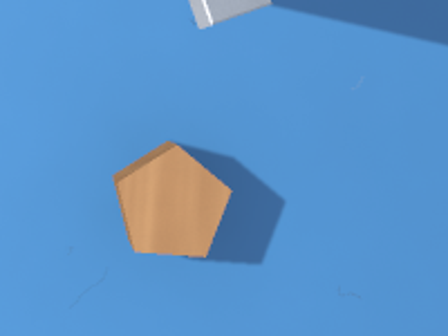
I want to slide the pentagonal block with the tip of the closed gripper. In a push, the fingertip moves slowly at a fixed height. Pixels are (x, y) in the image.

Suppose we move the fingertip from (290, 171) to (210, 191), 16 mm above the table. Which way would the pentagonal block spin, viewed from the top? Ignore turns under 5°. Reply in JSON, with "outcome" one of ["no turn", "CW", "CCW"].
{"outcome": "no turn"}
